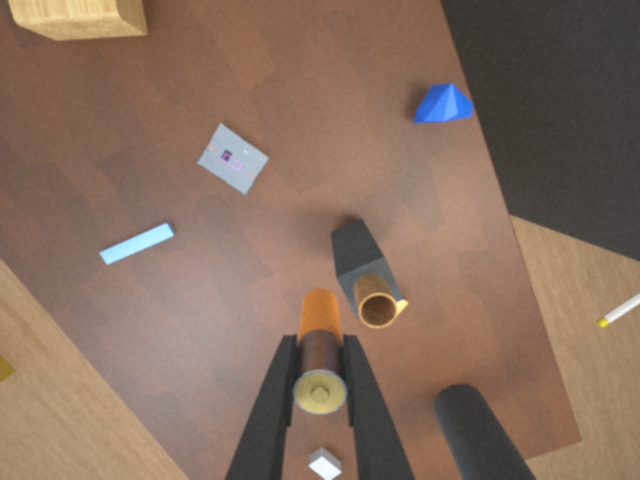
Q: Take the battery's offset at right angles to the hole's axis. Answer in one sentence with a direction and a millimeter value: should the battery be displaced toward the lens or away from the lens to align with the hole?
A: It should be displaced 12 mm away from the lens.
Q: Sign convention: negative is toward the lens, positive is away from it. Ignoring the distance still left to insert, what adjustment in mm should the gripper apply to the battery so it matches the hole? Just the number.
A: 12
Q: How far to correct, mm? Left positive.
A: -34 mm
